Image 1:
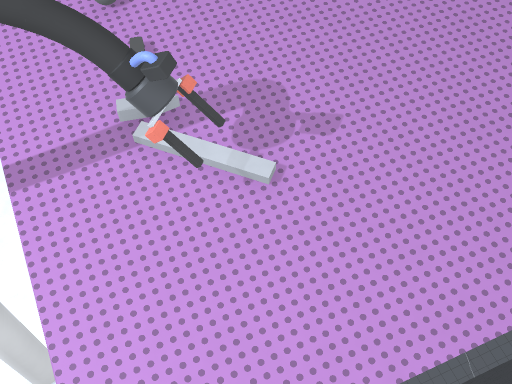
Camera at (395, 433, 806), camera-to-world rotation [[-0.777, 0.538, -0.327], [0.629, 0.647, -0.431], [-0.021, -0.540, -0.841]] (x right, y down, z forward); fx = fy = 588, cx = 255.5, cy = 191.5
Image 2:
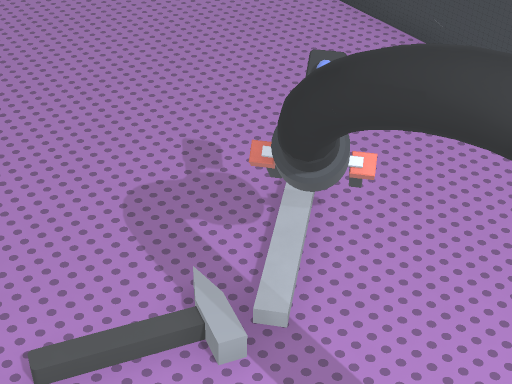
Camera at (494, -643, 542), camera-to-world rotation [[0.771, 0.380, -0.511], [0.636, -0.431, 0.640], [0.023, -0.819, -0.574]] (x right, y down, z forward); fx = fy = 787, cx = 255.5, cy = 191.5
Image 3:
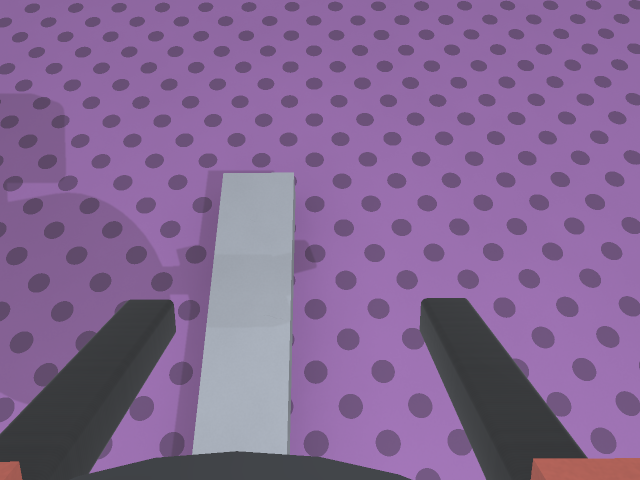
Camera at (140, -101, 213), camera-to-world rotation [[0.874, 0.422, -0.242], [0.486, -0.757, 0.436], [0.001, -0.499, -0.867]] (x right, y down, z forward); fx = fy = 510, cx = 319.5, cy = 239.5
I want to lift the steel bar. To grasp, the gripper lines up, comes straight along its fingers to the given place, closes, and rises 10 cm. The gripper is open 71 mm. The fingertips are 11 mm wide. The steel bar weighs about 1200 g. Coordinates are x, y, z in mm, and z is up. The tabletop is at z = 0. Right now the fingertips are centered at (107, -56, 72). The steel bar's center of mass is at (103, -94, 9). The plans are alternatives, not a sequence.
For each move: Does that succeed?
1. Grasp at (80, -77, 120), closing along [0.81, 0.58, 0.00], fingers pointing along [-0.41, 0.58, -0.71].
No
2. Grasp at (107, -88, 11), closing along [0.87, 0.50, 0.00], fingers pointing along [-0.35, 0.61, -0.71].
Yes
